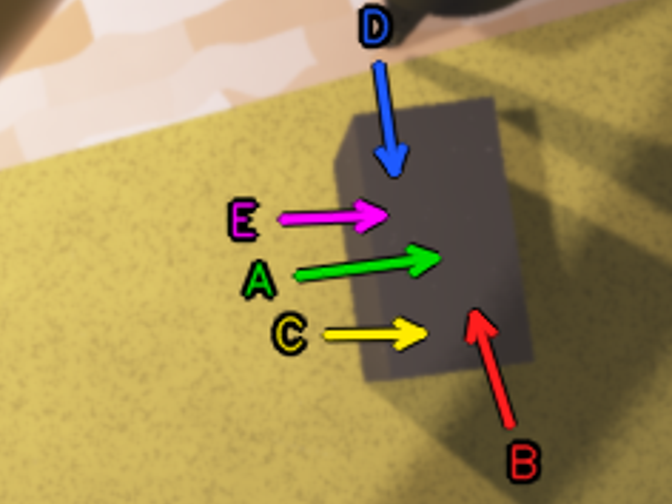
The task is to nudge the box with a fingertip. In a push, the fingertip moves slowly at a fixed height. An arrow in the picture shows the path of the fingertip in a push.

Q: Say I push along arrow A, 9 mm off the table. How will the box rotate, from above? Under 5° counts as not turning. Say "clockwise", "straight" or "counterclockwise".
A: straight
